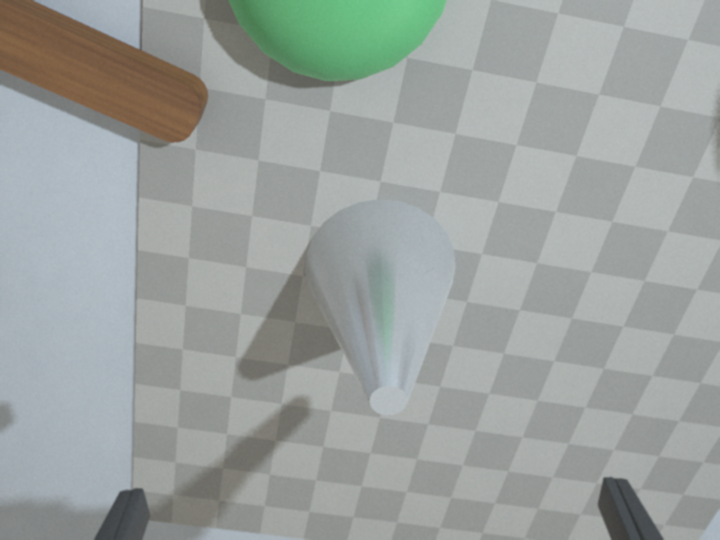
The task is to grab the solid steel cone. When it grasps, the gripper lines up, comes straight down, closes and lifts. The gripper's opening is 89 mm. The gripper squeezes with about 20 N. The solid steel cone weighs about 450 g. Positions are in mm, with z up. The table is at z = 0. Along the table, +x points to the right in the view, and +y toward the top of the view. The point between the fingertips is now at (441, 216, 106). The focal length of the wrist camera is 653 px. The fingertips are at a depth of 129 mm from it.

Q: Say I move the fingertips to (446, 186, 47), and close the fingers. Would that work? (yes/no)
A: no

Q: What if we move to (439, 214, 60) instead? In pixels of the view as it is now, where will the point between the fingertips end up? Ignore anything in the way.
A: (360, 360)

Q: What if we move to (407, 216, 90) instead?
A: (216, 437)

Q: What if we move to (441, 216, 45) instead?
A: (366, 321)
